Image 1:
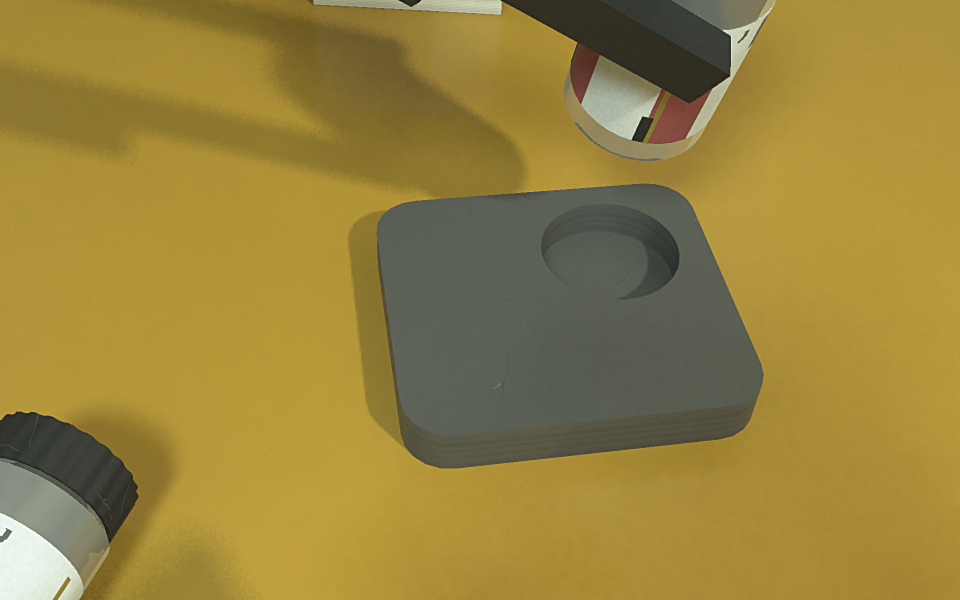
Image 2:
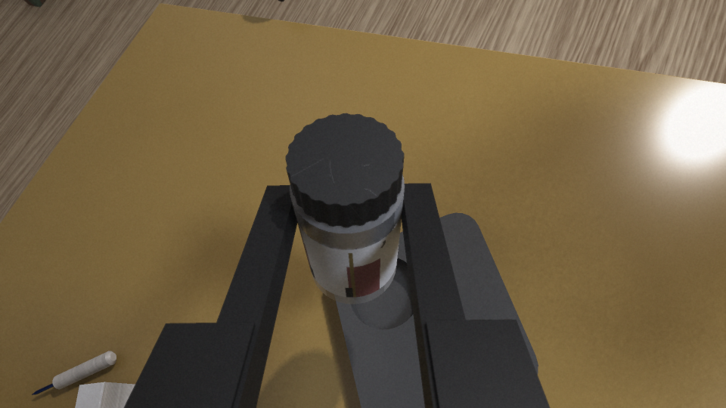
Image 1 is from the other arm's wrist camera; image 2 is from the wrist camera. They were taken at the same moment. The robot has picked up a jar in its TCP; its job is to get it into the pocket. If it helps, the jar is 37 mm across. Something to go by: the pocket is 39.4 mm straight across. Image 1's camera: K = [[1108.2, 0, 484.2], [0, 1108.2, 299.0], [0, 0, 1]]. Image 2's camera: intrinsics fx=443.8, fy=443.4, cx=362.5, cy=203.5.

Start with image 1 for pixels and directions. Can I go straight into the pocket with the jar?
No. Tilt the jar's back end 10 degrees left and 16 degrees away from the camera, pivoting on its leading end. Then guide it straight in.
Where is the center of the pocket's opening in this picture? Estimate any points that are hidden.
(610, 249)
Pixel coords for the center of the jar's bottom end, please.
(634, 103)
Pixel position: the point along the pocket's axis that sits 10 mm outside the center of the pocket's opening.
(614, 223)
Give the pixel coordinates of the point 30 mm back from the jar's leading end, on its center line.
(669, 24)
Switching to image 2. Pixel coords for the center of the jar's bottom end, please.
(353, 265)
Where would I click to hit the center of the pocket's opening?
(384, 291)
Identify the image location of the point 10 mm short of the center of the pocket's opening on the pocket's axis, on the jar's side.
(379, 287)
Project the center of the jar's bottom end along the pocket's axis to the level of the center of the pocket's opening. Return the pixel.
(383, 291)
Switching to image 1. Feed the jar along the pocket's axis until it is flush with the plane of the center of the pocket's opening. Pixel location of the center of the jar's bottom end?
(610, 248)
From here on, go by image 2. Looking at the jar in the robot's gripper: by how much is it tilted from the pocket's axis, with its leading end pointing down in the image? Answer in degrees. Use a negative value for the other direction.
8
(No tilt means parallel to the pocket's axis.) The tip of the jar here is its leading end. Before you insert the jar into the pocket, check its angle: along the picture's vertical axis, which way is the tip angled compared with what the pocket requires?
Down
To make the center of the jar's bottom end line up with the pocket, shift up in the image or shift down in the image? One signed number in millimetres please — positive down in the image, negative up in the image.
0.0
